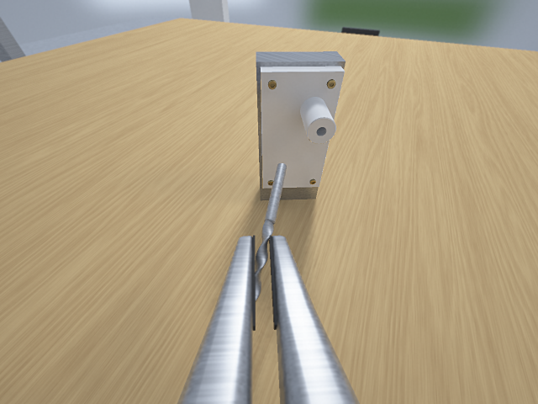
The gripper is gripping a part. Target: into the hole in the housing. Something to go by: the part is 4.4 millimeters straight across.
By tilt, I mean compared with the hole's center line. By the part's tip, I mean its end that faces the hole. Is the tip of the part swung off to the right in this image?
Yes.
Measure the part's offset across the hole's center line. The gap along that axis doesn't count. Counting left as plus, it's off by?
20.8 mm
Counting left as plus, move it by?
-20.8 mm
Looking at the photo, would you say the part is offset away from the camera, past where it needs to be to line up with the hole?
Yes
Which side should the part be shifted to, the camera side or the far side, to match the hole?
The camera side, 3.3 mm.
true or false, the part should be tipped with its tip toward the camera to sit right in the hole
false
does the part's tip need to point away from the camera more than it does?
yes
